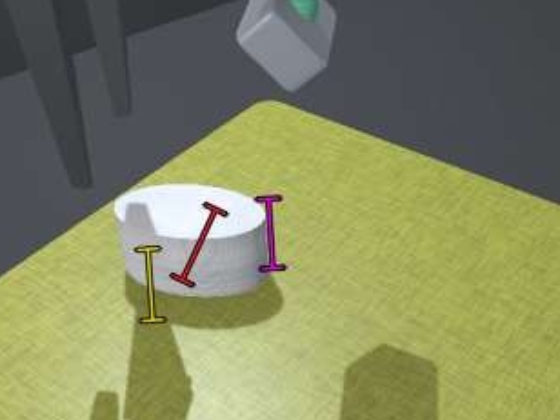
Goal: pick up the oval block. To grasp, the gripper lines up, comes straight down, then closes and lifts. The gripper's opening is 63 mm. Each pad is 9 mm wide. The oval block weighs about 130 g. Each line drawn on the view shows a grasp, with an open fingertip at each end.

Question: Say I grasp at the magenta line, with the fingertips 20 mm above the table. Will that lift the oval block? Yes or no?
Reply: No
